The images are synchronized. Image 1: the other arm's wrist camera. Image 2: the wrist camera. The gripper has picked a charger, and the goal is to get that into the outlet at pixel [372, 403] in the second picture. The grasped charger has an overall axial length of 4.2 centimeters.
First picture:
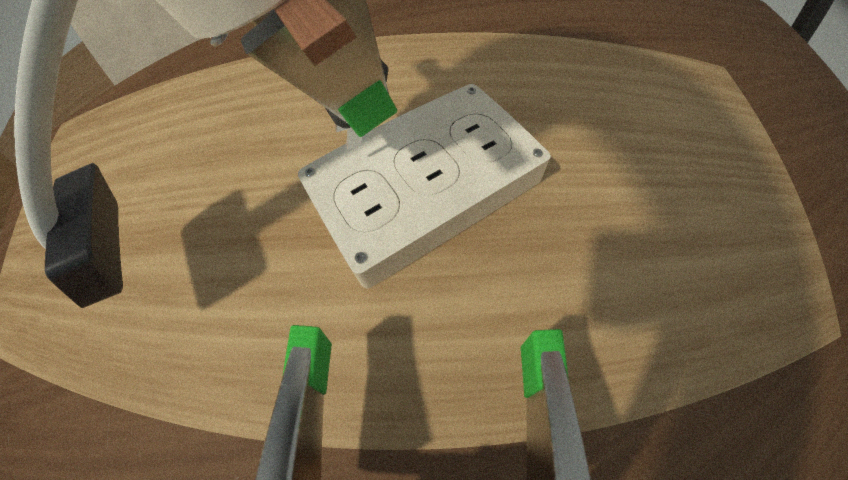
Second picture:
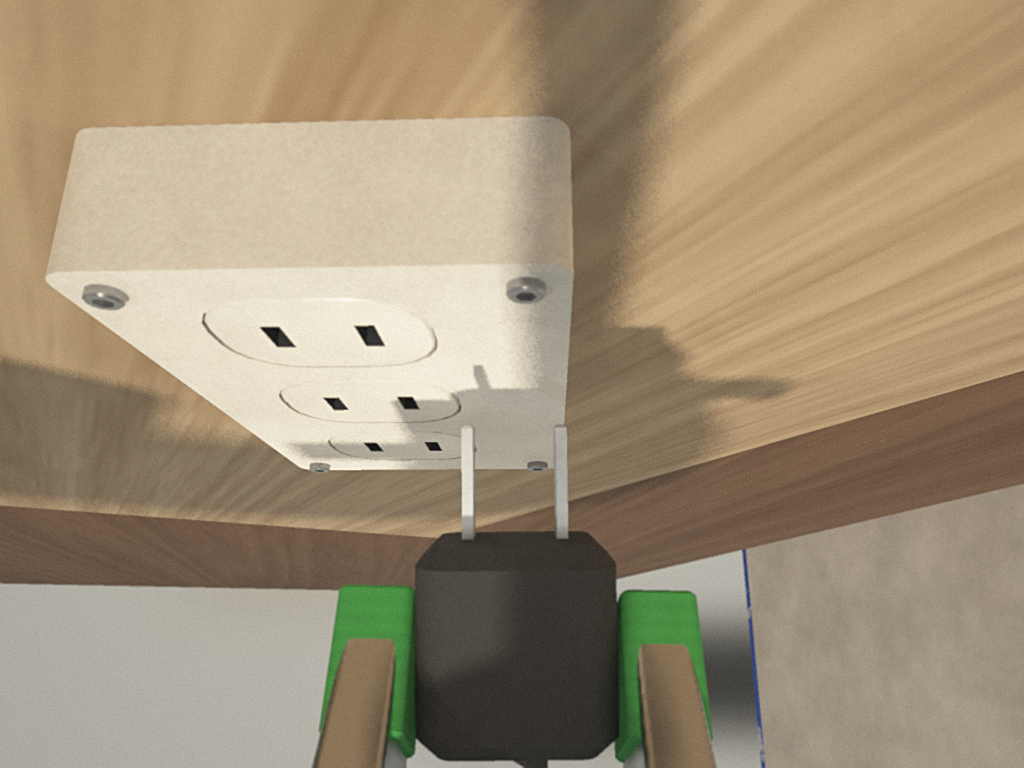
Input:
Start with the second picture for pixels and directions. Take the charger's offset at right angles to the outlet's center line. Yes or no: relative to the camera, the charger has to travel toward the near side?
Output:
No

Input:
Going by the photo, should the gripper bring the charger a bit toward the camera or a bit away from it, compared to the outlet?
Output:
A bit away from the camera, 27.5 mm.

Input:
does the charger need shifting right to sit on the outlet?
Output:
no

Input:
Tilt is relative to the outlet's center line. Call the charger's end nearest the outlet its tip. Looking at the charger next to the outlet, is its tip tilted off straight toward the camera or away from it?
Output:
Its tip is tilted off toward the camera.

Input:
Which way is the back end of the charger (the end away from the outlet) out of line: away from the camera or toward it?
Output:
Away from the camera

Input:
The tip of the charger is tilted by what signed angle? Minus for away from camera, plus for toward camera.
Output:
+15.3°

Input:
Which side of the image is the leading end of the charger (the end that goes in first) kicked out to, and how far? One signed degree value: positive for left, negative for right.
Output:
2.4°

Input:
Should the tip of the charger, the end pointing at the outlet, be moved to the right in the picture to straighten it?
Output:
Yes

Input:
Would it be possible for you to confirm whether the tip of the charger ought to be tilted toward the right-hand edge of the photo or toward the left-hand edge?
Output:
It ought to be tilted toward the right-hand edge.
